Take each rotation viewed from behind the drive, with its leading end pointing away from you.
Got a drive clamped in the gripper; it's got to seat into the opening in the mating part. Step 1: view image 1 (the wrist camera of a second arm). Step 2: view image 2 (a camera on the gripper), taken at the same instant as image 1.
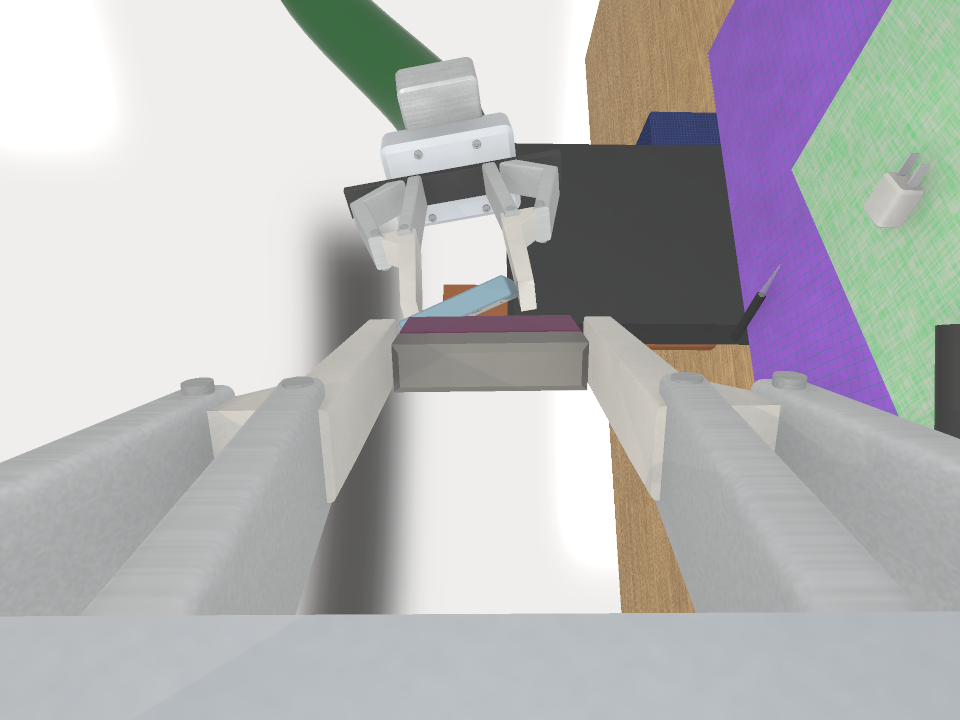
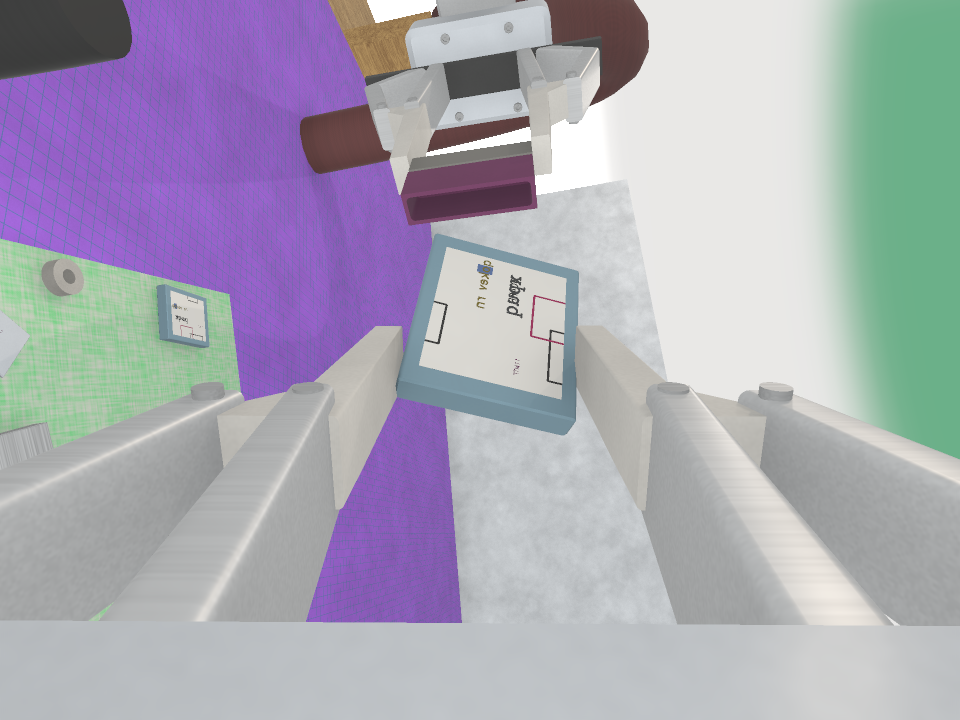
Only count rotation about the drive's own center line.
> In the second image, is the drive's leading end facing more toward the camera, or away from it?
away
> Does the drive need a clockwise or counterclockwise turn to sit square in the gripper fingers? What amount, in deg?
counterclockwise, 14°
